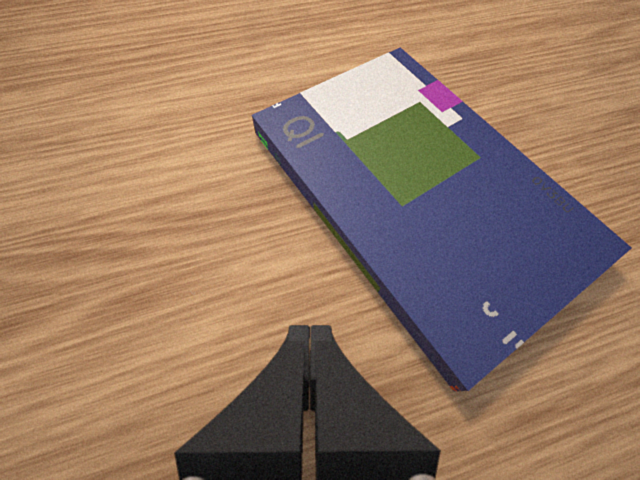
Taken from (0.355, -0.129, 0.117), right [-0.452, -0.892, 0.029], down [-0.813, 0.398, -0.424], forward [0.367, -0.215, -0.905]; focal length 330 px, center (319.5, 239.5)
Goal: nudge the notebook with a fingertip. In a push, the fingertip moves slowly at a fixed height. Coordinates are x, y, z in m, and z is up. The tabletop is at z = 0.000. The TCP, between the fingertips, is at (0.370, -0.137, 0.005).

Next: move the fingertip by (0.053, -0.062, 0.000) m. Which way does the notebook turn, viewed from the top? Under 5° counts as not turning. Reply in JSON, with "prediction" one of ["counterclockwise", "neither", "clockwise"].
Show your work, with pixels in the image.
The push goes from (310, 339) to (386, 157).
In the image, it goes mostly up.
The center of mass is at (421, 184).
The push's line passes left of the center of mass.
Pushing up, left of the center of mass, turns it clockwise.
Answer: {"prediction": "clockwise"}
